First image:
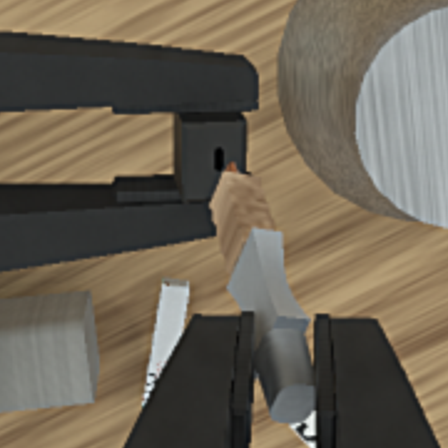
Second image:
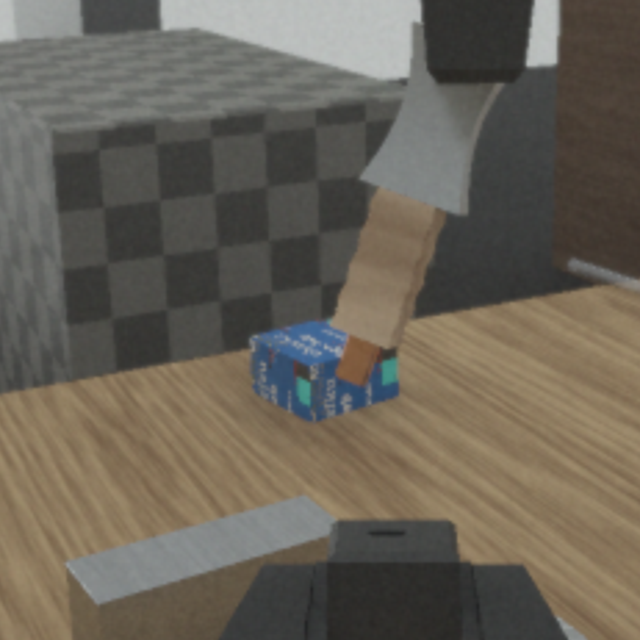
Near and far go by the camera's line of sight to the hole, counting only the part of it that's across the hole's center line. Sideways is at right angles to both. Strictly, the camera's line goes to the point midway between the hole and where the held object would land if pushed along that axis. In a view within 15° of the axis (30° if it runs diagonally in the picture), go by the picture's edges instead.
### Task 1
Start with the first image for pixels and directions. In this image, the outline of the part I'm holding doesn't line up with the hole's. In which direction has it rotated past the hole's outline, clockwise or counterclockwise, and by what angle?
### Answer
Clockwise, 16°.
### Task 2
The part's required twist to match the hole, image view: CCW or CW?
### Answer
CCW
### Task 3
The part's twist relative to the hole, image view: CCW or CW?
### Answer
CW
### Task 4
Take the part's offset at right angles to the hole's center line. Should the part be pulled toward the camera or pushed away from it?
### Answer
pushed
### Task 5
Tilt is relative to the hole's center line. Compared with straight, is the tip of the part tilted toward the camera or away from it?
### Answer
The tip is tilted 18° toward the camera.
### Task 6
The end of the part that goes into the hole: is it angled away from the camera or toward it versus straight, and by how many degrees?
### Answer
Toward the camera, 18°
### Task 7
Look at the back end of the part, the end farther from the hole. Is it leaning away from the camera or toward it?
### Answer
Away
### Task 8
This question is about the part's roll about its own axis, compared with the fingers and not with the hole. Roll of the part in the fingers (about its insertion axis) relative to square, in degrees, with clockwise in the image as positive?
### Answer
20°
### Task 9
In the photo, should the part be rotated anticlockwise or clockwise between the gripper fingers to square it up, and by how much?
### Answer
It should be rotated 20° anticlockwise between the fingers.
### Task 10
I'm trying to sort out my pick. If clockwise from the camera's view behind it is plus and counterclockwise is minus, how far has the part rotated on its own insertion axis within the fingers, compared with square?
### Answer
20°
